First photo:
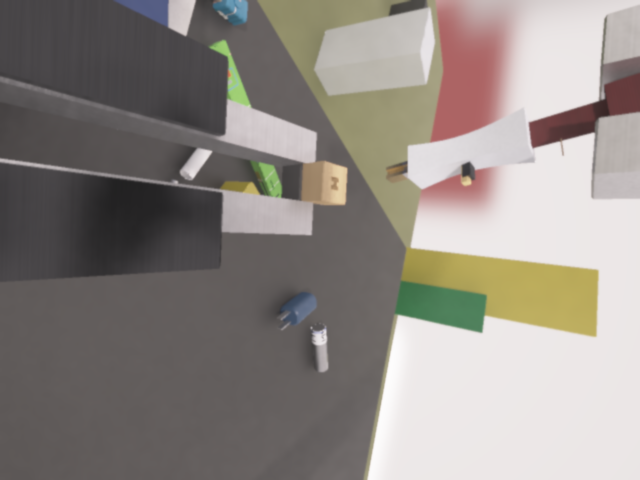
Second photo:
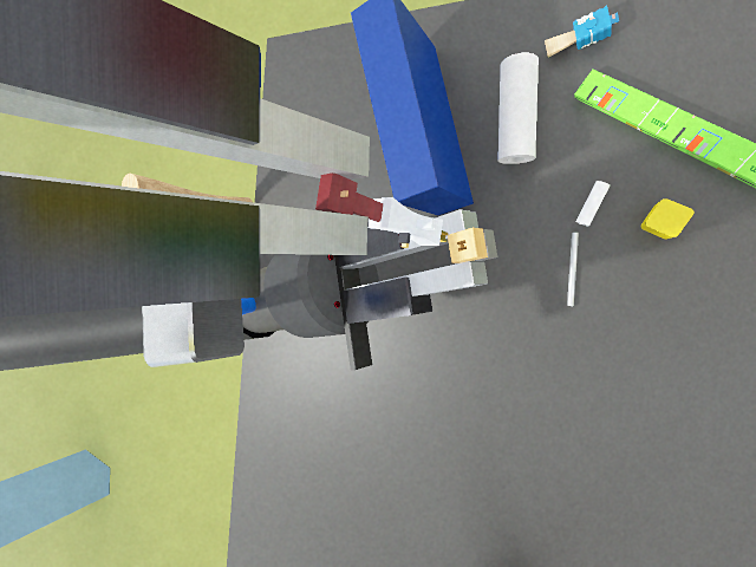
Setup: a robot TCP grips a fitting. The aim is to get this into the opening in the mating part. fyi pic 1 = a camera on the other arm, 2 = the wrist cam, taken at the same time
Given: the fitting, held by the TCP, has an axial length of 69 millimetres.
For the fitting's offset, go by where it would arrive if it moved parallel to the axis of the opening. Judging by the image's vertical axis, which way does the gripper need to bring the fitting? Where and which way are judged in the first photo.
Down

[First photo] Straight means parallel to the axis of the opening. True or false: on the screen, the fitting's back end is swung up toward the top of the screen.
True

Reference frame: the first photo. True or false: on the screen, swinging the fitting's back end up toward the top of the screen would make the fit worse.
True

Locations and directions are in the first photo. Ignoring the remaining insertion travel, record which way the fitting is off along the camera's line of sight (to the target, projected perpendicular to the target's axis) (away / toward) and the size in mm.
Away, 3.8 mm

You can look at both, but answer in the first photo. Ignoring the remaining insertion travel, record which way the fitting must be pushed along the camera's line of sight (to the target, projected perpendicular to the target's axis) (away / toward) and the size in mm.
Toward, 3.8 mm

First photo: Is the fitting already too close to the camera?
No
